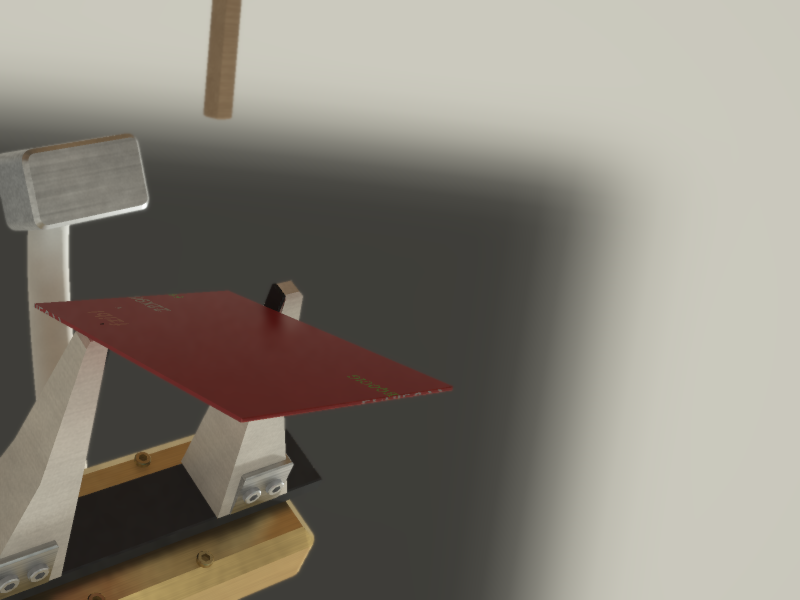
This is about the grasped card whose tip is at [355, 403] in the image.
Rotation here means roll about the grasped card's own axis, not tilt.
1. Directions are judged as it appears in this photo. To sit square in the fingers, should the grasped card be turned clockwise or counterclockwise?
counterclockwise

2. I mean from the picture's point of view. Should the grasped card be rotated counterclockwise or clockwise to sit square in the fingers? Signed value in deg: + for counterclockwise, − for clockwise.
8

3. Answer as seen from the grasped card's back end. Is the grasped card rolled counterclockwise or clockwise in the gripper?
counterclockwise
